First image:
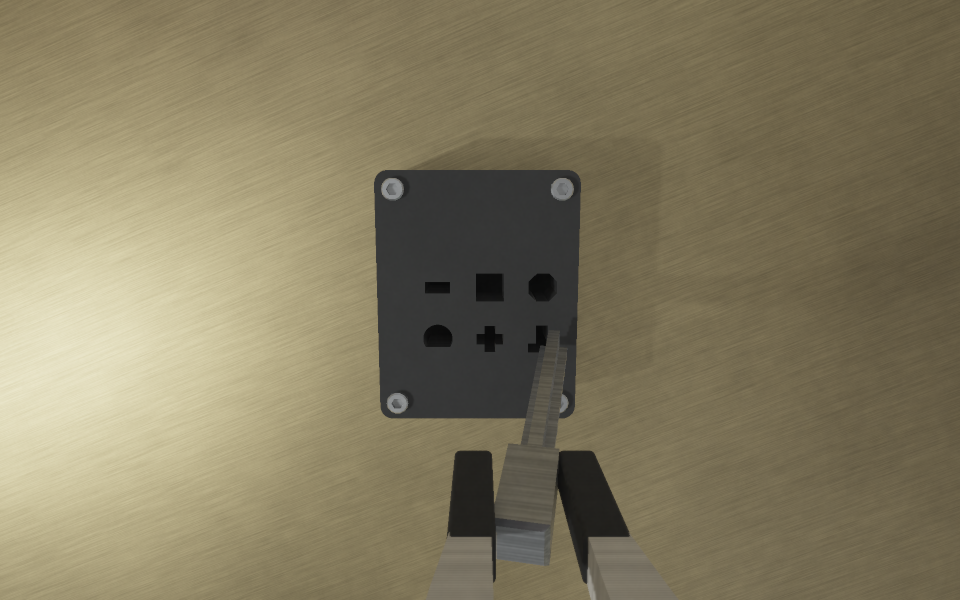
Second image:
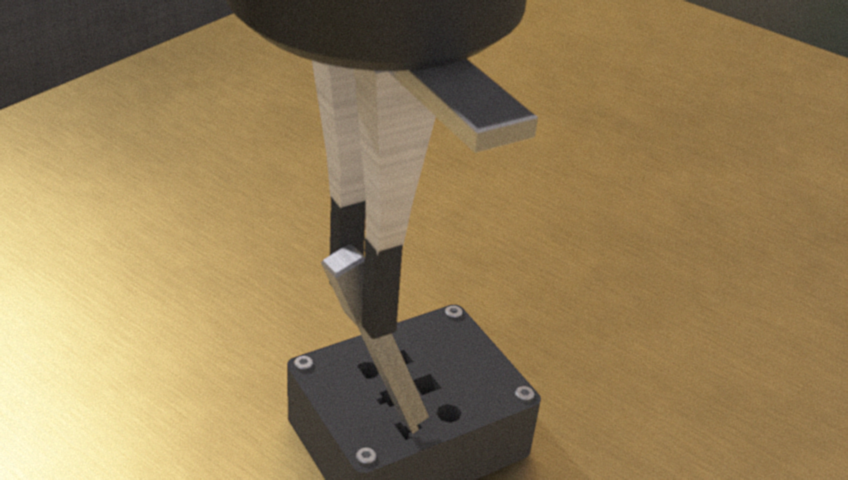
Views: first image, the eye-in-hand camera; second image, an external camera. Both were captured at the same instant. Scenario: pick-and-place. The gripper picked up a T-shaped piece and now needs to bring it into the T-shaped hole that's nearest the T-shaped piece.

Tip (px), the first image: (554, 341)
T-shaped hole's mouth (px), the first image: (541, 339)
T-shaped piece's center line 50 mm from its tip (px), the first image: (534, 460)
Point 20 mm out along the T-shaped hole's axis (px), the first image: (549, 356)
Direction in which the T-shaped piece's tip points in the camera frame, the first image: [0.19, -0.47, 0.86]
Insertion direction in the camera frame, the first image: [0.00, -0.17, 0.99]
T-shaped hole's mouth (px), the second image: (410, 428)
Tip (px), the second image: (417, 421)
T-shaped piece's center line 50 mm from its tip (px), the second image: (368, 314)
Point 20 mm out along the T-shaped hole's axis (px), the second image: (413, 387)
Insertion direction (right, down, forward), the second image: [-0.07, 0.79, 0.61]
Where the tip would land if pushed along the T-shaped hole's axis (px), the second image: (416, 433)
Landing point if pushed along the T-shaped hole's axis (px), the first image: (551, 336)

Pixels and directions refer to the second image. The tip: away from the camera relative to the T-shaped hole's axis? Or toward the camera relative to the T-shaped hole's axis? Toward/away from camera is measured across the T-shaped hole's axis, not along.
Toward

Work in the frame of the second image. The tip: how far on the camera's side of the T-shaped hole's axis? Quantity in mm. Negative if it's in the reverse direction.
2

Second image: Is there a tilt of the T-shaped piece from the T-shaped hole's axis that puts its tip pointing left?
No

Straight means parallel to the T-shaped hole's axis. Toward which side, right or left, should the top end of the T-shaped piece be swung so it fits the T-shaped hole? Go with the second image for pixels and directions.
right

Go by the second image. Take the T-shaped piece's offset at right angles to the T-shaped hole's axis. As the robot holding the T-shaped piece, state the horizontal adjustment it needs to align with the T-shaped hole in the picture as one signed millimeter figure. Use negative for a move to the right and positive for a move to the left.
+2 mm

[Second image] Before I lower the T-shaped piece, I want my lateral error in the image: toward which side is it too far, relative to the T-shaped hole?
The right.
